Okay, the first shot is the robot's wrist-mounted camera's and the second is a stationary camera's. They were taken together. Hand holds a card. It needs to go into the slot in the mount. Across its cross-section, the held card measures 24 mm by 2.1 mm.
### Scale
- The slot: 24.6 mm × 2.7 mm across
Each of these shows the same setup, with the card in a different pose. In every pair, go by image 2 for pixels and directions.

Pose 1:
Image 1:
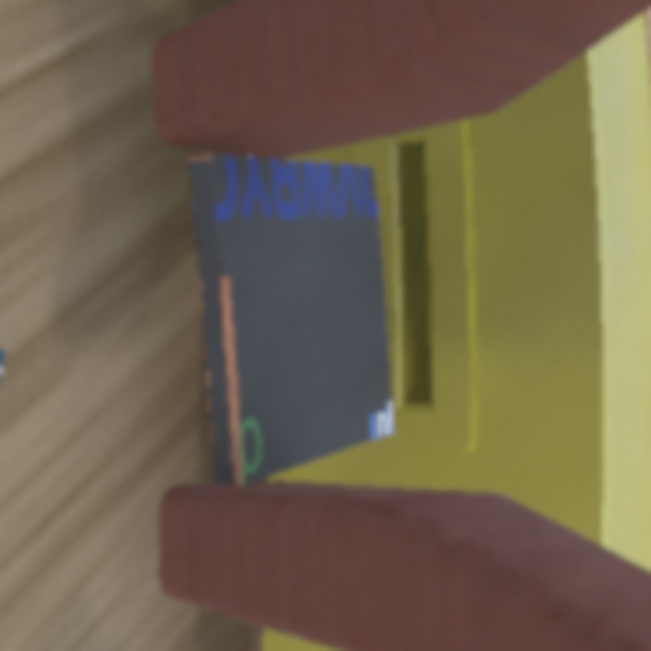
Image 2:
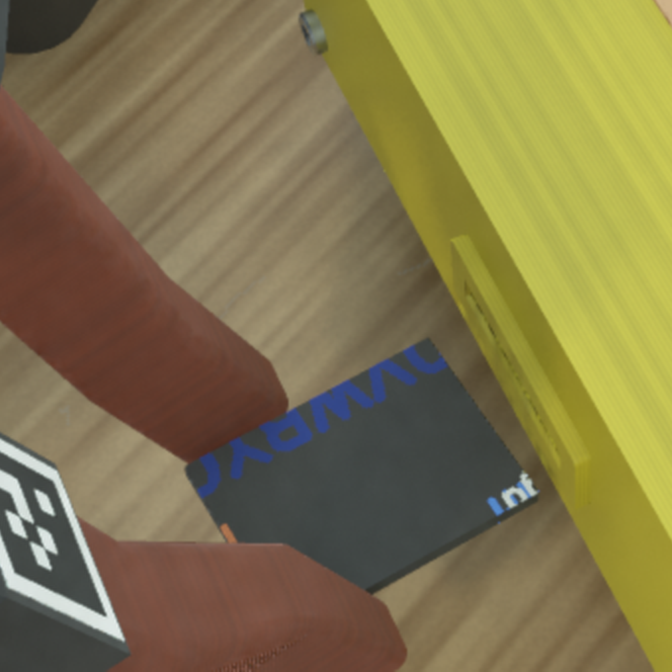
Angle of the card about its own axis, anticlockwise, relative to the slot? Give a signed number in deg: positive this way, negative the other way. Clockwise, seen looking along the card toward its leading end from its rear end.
0

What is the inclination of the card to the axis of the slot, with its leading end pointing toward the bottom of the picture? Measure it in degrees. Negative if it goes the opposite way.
-6

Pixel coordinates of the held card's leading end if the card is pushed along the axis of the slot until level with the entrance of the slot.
[522, 400]

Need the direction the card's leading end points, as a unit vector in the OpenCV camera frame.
[0.85, -0.43, 0.29]

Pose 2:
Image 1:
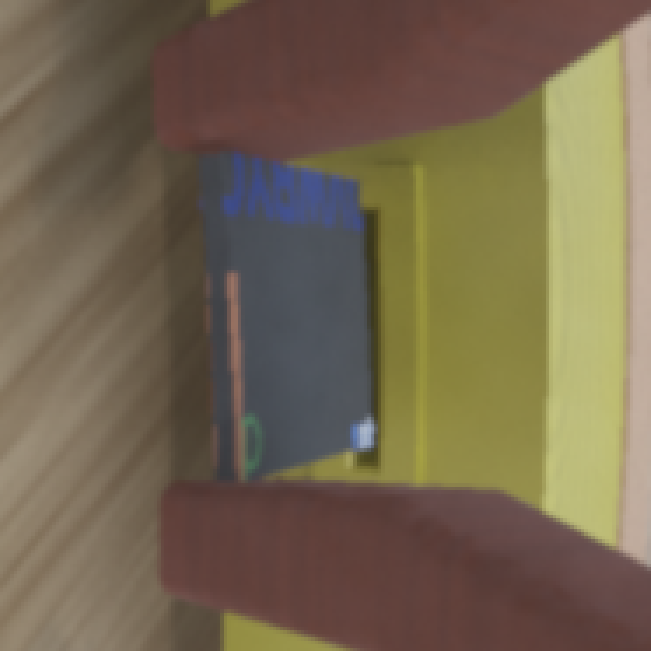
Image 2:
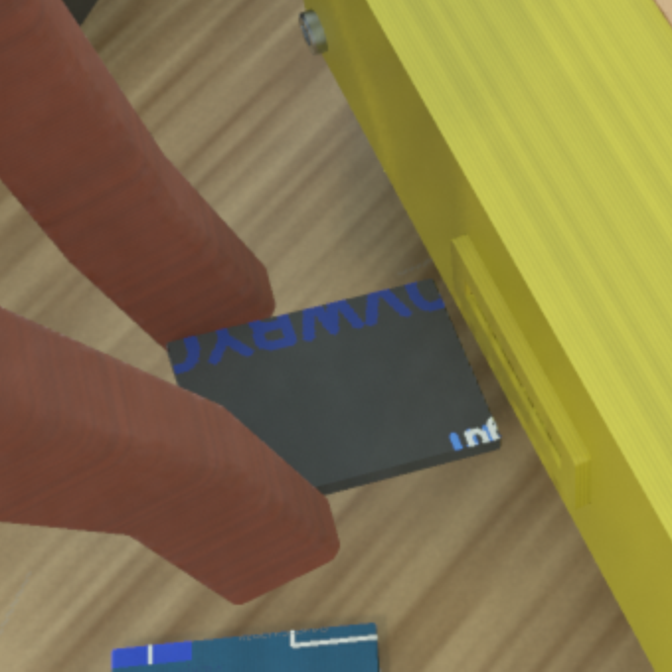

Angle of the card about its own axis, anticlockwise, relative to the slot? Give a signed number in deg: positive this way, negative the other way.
4

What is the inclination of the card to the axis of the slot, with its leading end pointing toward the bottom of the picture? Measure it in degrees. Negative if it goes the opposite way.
8

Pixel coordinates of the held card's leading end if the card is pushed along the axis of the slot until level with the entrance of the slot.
[500, 347]

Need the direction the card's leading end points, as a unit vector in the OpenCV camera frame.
[0.94, -0.22, 0.25]

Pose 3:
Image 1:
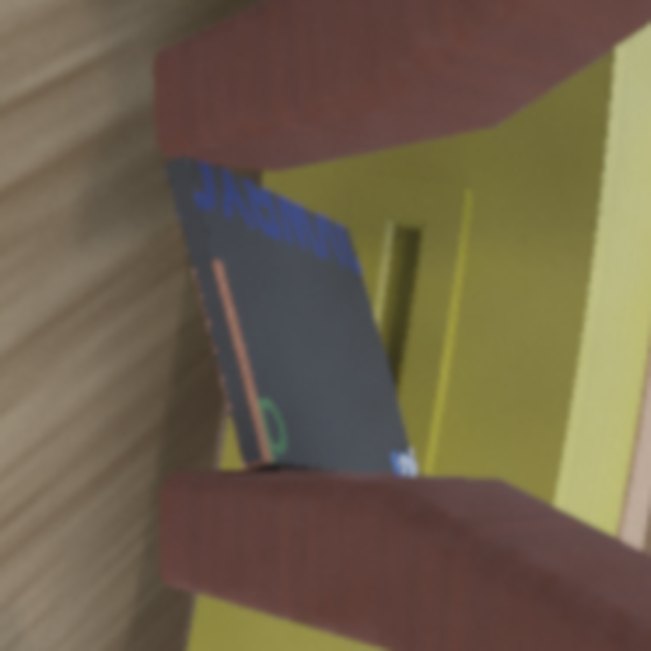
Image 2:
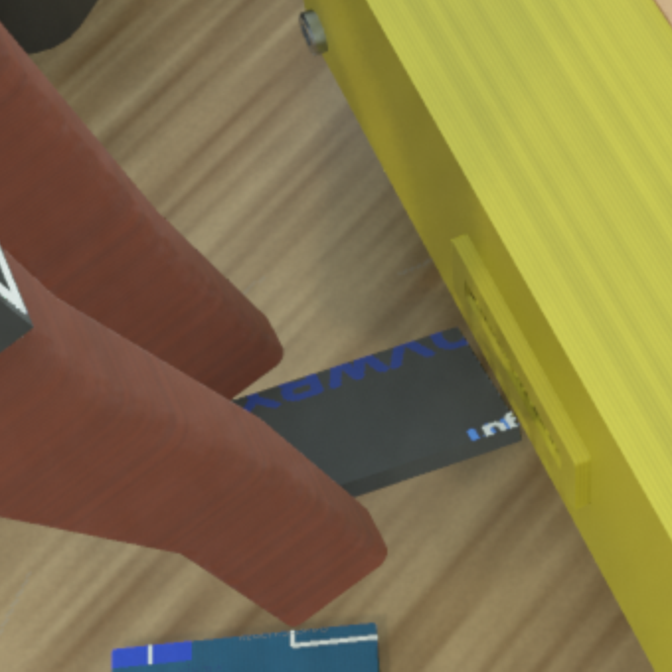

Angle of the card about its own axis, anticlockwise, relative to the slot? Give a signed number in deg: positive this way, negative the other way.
28

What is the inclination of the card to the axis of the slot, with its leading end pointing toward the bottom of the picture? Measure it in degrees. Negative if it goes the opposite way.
4

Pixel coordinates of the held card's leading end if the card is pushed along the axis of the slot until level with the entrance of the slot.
[510, 372]

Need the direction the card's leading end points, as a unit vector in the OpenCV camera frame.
[0.94, -0.30, 0.18]
